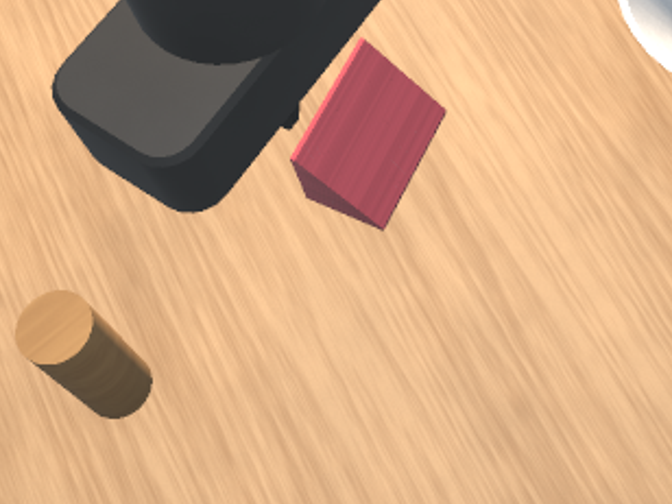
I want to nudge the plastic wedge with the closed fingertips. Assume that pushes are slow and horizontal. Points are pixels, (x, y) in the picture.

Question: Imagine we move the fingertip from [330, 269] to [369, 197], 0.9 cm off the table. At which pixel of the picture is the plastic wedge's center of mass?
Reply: [362, 135]

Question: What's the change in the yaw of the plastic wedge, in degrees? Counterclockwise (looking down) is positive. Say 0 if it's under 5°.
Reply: 8
